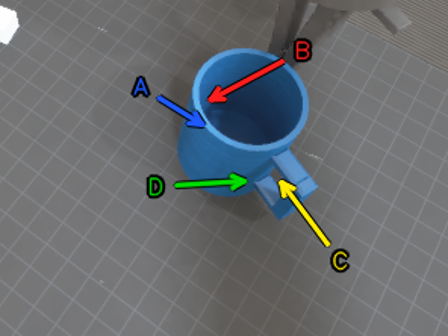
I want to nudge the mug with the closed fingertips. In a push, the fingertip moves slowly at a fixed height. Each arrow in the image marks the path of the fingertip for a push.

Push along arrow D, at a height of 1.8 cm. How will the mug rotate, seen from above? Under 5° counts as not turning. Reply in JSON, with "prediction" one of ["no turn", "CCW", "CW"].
{"prediction": "CCW"}
